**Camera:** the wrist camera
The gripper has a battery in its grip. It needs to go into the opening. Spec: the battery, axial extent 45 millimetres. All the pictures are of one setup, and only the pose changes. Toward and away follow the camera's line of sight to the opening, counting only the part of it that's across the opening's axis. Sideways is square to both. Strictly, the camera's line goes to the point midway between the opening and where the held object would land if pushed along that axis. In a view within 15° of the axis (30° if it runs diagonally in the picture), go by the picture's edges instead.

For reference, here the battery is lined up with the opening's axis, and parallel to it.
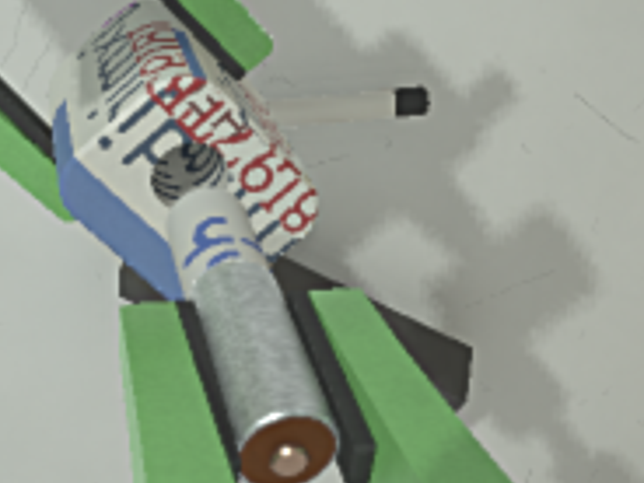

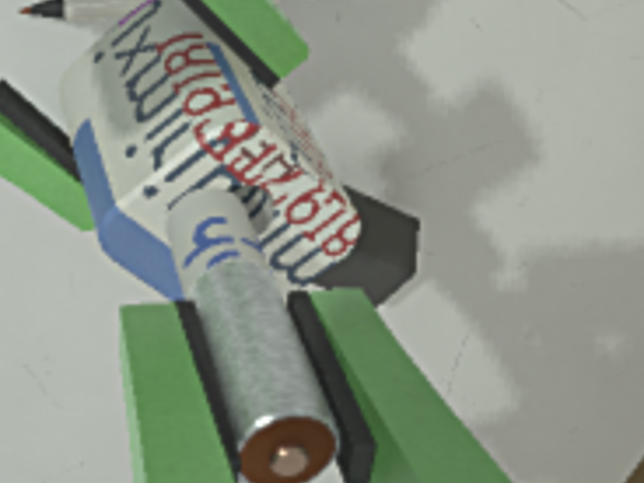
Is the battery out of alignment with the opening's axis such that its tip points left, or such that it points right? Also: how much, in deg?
Right, 1 deg

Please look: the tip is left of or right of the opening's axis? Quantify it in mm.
Left, 3.8 mm

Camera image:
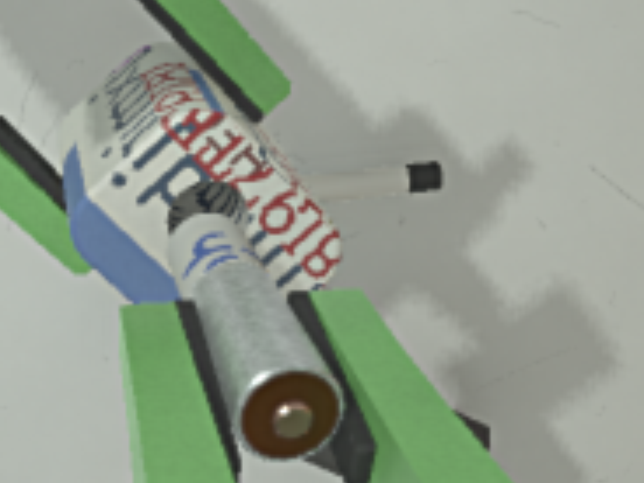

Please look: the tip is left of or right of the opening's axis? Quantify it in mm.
Left, 1.8 mm

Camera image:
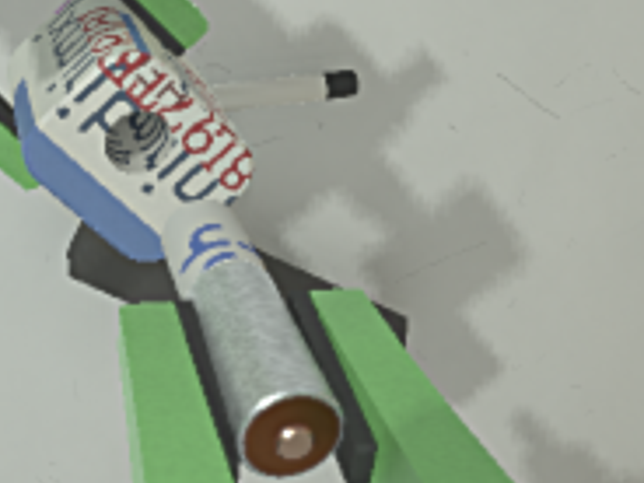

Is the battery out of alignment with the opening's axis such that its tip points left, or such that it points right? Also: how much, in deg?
0 deg

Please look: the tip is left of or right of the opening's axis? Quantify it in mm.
Right, 2.6 mm
